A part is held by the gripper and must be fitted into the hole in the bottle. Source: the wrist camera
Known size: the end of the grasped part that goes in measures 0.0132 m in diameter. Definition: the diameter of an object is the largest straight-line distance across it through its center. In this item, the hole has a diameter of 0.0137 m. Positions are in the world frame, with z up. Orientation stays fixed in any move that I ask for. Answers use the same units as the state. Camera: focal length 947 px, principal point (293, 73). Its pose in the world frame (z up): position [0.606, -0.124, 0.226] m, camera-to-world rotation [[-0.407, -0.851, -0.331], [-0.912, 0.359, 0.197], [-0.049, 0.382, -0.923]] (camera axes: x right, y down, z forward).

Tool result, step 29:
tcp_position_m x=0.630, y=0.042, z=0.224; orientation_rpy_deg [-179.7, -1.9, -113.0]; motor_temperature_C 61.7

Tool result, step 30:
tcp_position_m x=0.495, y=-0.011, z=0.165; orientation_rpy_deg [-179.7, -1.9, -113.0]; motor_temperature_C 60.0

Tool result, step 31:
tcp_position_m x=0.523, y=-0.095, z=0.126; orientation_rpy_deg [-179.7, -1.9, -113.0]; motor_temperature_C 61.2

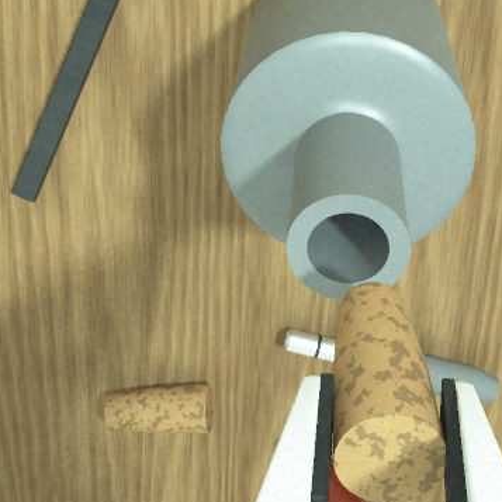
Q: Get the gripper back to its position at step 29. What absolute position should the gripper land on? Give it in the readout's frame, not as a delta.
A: x=0.630, y=0.042, z=0.224
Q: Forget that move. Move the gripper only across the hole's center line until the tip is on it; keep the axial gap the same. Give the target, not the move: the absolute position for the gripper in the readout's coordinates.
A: x=0.526, y=-0.092, z=0.126
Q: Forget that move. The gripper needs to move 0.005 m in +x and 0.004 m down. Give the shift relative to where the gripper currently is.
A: x=0.005, y=0.000, z=-0.004
